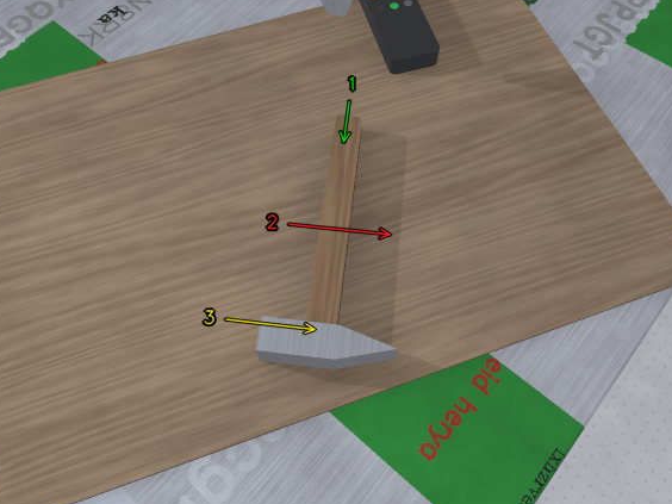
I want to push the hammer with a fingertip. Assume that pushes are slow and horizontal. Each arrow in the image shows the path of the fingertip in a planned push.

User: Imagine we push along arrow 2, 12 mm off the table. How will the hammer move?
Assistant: It slides, and turns clockwise by about 35° (seen from above).
